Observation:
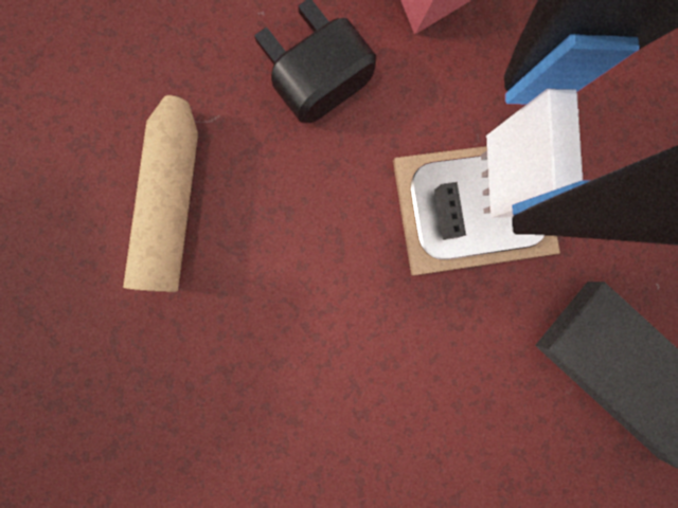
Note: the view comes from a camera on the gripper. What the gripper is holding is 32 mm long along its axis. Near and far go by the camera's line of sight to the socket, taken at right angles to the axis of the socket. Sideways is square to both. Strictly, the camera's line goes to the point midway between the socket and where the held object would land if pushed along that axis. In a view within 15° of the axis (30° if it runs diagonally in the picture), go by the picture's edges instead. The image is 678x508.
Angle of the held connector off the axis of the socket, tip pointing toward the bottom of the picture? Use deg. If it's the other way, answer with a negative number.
-2
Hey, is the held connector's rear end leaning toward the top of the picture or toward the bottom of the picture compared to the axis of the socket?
Down
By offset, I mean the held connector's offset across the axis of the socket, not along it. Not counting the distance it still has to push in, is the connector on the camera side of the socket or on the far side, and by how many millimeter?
On the camera side, 6.8 mm.
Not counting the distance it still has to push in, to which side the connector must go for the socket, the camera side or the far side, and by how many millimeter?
To the far side, 6.8 mm.
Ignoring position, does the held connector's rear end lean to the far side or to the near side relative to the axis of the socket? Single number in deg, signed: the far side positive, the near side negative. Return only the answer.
1
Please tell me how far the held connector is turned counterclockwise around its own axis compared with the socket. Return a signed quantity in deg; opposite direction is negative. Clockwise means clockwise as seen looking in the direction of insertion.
-7
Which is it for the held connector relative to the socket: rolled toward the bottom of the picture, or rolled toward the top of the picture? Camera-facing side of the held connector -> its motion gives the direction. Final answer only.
Up
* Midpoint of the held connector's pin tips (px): [484, 184]
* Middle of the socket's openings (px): [453, 209]
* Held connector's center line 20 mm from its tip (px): [528, 161]
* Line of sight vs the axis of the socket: 24°
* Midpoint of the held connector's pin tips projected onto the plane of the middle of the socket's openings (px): [436, 212]
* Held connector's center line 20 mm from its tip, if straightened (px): [525, 160]
